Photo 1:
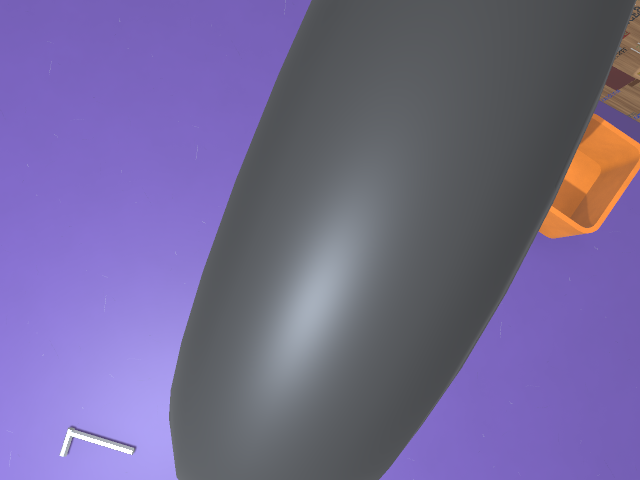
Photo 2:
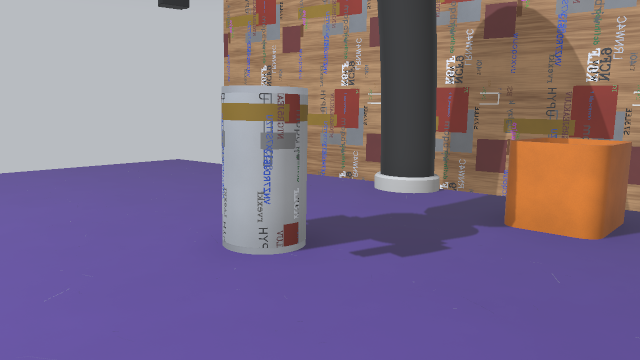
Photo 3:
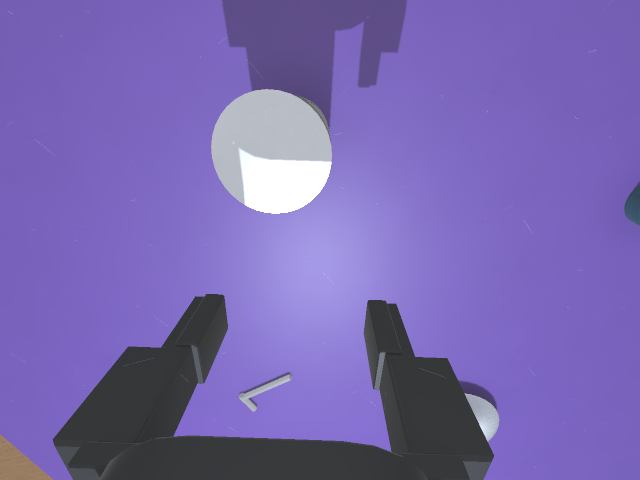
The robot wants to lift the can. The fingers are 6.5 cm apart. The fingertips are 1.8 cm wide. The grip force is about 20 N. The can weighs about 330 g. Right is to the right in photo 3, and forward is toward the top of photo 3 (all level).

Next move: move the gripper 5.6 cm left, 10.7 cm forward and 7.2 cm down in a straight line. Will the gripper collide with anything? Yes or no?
Yes
